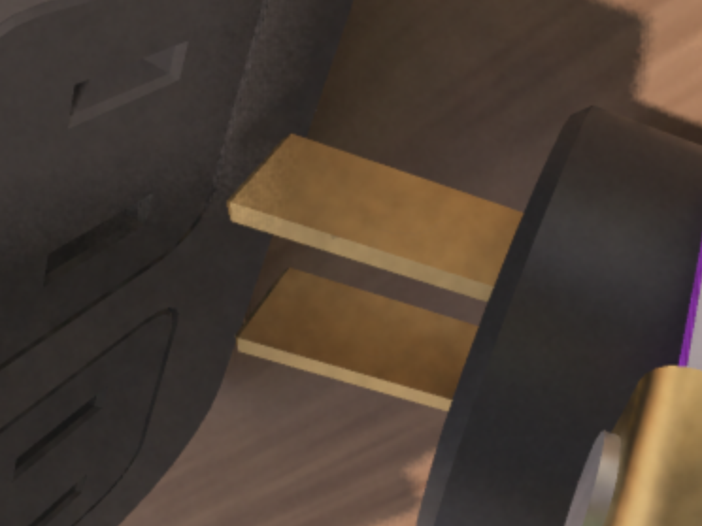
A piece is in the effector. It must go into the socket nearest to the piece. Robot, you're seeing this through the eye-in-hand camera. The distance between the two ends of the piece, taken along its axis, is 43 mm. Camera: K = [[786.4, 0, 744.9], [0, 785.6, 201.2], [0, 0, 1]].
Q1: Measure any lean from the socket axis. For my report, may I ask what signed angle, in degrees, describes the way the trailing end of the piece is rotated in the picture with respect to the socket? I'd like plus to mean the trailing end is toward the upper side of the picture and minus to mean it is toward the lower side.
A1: +11°
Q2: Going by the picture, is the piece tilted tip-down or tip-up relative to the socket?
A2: tip-down
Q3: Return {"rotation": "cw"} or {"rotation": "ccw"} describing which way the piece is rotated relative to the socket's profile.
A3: {"rotation": "ccw"}
